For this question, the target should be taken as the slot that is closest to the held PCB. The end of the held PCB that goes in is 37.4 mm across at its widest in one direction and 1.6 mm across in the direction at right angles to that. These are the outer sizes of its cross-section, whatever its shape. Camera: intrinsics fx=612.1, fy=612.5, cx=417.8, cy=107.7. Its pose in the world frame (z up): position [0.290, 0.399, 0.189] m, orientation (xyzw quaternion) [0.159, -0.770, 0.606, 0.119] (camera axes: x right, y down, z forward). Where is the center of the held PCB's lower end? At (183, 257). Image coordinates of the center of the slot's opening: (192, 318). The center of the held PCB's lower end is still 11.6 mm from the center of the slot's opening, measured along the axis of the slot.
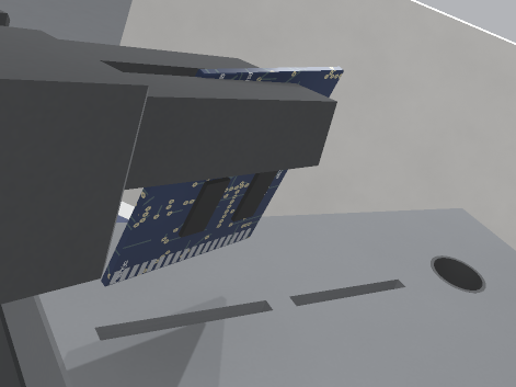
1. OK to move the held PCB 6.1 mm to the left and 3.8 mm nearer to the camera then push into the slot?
No. That move goes the wrong way. Tilt the held PCB's rear end 6.8° to the left and 9.7° further from the camera, pivoting on its bottom. Twist it 15.5° clockwise, as seen from its rear end. Move the held PCB 6.1 mm to the right and 3.8 mm nearer to the camera. Then push it straight in.
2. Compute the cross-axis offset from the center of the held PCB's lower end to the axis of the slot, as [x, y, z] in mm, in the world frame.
[-6.9, 2.1, 0.0]
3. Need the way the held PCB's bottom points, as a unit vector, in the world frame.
[0.16, -0.13, -0.98]
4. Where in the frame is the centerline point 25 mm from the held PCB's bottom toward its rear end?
(228, 171)
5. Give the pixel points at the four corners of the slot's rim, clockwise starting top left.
(94, 327), (265, 300), (273, 310), (100, 340)
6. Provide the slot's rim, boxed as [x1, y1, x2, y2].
[94, 300, 273, 340]
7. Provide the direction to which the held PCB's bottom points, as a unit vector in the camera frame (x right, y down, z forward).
[-0.50, 0.79, 0.36]
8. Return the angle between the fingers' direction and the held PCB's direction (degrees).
85.2
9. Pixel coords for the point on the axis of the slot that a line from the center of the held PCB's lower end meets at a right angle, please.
(208, 274)
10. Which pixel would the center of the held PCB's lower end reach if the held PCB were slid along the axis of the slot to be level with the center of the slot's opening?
(168, 300)
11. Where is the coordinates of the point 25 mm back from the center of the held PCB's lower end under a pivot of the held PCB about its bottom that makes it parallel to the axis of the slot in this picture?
(217, 157)
